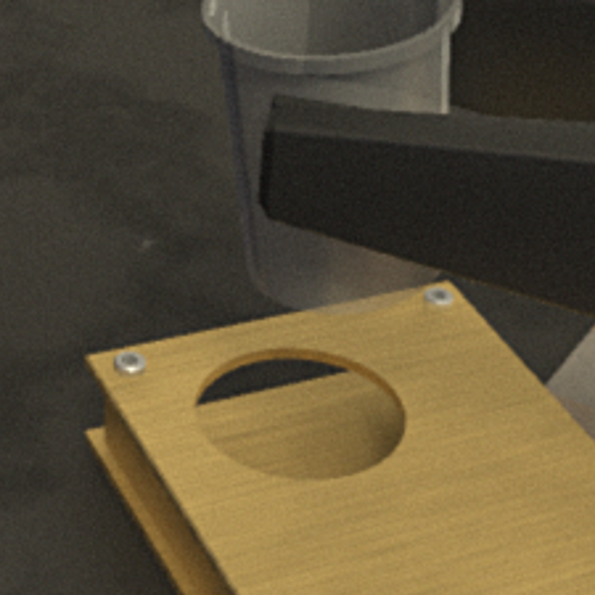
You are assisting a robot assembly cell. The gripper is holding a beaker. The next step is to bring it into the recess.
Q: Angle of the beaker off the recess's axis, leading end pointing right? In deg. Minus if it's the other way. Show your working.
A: Leading end at (345, 258)
30 mm back along its center line: (334, 64)
If it were straight, that would be at (368, 67)
The difference has a component of 34.0 px left
At about 7.45 px/mm, that's 34.0 / 7.45 = 4.6 mm
Its top leans asin(4.6 / 30) = 9° that way, so its leading end points right
=> 9

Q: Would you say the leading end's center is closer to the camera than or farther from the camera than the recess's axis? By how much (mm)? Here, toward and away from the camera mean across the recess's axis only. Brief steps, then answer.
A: Leading end at (345, 258), recess at (300, 411)
Gap along the axis ≈ 27.7 mm
Pushed straight in, it lands at (327, 408)
Its miss has a component of 5.5 px farther from the camera
Scale that way ≈ 3.89 px/mm
Offset = 5.5 / 3.89 = 1.4 mm
=> farther, 1.4 mm
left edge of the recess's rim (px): (195, 399)
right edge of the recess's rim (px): (406, 423)
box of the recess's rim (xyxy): [194, 348, 405, 480]
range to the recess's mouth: 27.0 cm
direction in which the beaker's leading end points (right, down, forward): [0.06, 0.72, 0.70]
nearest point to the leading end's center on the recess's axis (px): (317, 260)
